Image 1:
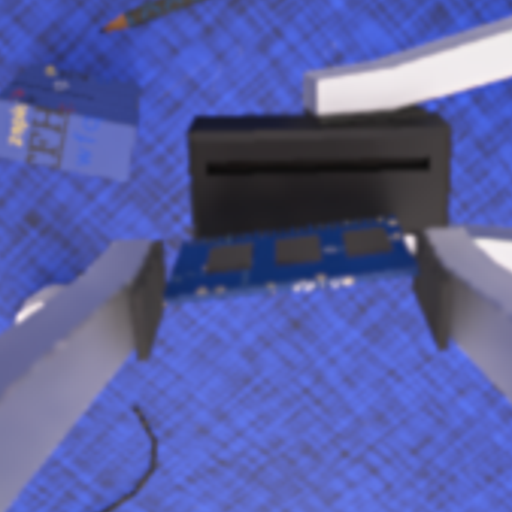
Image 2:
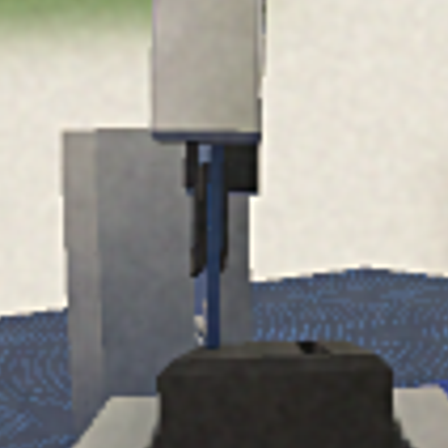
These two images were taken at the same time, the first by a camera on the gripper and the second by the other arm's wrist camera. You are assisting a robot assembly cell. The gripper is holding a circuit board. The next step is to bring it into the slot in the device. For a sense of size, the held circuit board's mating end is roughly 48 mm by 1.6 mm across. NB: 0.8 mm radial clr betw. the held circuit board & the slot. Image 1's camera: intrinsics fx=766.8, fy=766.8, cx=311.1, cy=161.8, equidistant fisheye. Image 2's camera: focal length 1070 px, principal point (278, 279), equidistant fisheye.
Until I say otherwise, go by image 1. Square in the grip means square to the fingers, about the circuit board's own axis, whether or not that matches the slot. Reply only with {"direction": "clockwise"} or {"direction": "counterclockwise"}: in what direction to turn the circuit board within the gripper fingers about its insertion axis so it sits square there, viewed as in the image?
{"direction": "clockwise"}
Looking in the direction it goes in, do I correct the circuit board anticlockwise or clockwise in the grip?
clockwise
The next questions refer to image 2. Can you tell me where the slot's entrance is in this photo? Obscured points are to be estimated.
(310, 346)
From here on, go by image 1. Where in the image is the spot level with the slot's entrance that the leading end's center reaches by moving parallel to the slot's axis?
(288, 230)
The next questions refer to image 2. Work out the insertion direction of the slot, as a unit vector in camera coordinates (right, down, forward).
[0.03, 1.00, -0.03]
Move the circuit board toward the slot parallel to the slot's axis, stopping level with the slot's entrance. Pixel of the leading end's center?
(204, 347)
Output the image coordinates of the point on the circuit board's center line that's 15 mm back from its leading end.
(206, 238)
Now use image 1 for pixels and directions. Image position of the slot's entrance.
(319, 166)
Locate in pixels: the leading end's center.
(288, 231)
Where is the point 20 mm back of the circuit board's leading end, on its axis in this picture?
(289, 262)
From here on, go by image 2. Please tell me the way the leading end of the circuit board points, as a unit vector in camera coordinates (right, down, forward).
[-0.02, 1.00, -0.03]
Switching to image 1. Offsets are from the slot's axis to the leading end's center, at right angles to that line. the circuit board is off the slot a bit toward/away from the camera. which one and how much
away, 14 mm
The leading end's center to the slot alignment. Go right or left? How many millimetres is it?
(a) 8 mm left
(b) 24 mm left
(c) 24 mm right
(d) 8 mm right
d
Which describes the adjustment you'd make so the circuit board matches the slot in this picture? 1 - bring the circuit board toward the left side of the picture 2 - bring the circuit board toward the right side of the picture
2
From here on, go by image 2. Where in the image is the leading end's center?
(204, 343)
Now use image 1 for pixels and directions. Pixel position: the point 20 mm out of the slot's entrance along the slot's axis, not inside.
(324, 195)
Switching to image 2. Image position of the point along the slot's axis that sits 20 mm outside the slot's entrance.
(305, 199)
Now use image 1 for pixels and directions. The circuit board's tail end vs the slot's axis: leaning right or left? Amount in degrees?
0°
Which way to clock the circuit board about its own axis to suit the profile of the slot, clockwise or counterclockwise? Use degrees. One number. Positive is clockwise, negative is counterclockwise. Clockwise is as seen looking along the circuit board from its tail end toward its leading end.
6
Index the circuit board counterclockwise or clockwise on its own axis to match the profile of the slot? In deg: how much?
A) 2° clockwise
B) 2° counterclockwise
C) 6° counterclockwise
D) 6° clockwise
D
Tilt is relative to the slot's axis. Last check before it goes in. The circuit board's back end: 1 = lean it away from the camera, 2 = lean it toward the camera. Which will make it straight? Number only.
1
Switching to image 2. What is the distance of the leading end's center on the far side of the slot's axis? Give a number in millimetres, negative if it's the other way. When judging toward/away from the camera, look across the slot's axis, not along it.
7
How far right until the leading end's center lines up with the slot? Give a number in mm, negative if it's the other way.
15
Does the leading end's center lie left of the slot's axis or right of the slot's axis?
left
